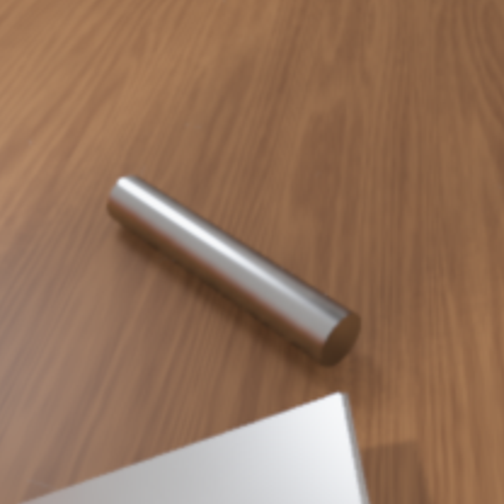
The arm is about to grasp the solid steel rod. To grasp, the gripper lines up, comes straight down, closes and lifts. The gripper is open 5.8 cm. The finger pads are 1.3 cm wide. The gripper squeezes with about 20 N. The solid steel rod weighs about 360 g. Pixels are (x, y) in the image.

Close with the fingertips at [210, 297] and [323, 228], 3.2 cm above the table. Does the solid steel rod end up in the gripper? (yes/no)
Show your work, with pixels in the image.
Way in: clear.
Between the pads: nothing. They close 1.0 cm short of it.
Answer: no
